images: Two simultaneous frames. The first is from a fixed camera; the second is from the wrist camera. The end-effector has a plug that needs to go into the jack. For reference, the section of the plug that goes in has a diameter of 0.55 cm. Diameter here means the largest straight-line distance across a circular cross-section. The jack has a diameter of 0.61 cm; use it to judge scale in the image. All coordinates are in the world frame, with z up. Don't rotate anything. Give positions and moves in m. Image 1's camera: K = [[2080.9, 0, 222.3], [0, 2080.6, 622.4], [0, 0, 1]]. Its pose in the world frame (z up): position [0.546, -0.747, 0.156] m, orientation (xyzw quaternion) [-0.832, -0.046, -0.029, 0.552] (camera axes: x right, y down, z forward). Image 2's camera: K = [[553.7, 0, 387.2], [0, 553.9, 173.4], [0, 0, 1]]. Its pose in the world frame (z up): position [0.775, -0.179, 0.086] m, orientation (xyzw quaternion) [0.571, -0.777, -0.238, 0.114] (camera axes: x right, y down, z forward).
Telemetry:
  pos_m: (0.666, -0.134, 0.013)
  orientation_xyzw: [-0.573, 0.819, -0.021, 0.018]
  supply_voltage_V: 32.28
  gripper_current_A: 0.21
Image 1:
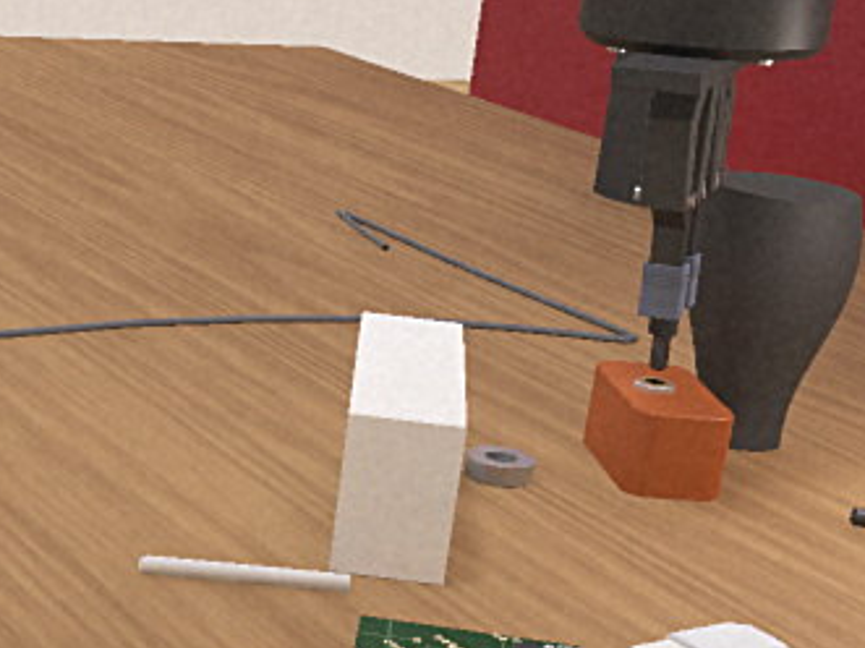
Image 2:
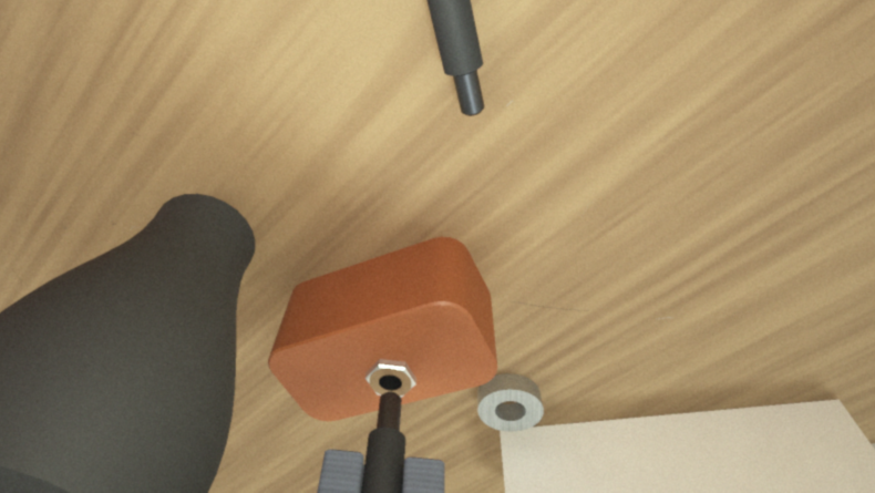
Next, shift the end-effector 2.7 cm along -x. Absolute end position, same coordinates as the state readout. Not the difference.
(0.639, -0.134, 0.013)

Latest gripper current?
0.21 A
